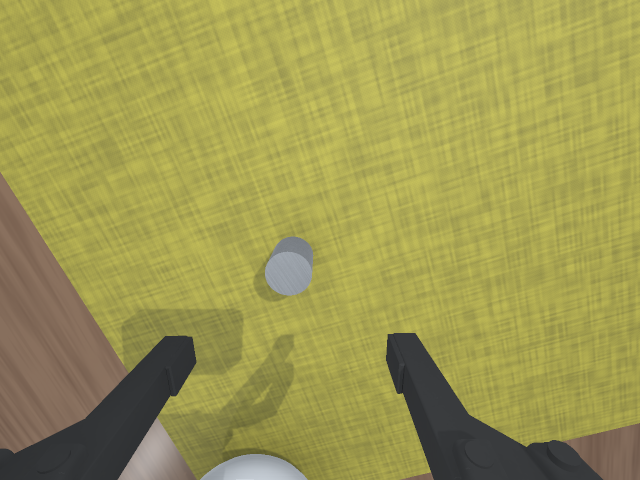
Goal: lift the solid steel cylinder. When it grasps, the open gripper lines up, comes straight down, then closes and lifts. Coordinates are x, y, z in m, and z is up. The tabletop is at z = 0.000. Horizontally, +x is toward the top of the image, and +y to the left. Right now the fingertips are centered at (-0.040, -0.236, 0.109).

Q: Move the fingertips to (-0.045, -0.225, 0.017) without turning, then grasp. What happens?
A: It's held firmly, and lifts cleanly.

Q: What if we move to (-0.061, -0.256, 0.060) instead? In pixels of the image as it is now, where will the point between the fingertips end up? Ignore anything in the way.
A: (341, 319)

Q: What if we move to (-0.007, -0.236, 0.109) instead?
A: (287, 250)

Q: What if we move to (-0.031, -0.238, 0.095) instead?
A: (301, 300)

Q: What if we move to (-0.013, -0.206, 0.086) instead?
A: (215, 246)
